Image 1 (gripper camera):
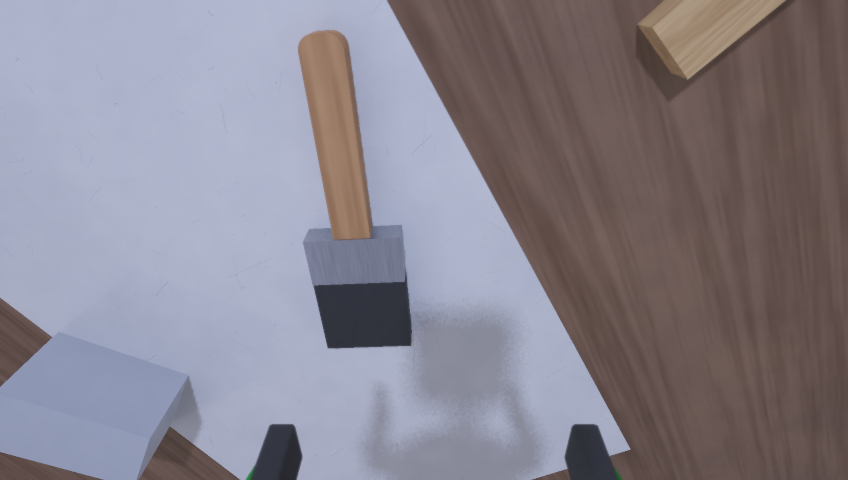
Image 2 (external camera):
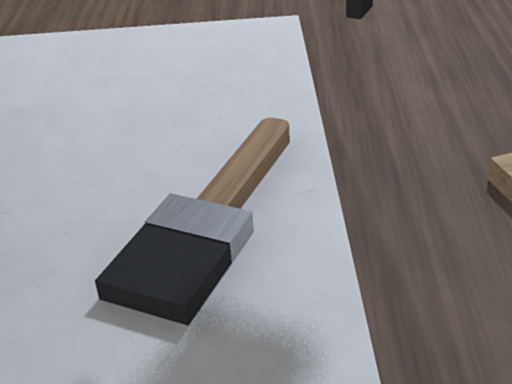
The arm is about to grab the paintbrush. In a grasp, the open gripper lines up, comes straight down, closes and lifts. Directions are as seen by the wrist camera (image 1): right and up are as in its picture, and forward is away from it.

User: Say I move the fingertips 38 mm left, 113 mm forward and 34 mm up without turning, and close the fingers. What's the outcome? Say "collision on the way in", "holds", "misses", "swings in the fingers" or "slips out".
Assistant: holds
